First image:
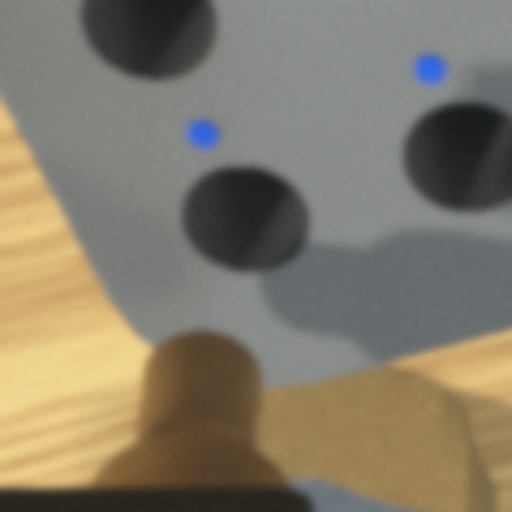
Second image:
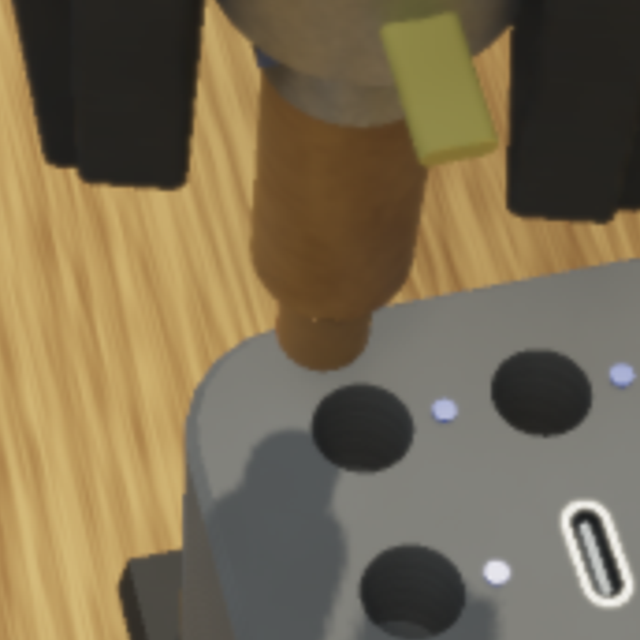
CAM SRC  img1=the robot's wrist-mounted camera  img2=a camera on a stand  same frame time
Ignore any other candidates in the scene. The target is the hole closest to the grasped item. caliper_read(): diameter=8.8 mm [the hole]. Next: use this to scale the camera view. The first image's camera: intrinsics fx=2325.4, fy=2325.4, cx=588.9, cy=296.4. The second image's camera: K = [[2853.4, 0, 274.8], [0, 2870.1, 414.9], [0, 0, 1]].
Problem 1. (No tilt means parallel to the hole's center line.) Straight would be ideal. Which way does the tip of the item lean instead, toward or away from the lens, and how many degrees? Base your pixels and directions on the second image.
Away from the lens, 5°
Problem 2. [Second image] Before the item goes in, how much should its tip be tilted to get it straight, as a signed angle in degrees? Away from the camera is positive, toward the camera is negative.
-5°
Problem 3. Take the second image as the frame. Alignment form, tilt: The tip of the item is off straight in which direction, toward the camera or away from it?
The tip is off straight by 5° away from the camera.
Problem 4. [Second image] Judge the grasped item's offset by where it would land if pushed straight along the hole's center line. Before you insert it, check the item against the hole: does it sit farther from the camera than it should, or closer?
Farther
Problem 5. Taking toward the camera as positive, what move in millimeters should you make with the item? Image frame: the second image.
1.5 mm
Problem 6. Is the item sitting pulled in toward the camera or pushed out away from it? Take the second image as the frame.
Pushed out away from the camera, 1.5 mm.
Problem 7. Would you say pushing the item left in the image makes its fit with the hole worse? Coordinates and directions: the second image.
Yes
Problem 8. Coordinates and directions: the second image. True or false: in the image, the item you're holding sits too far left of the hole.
True
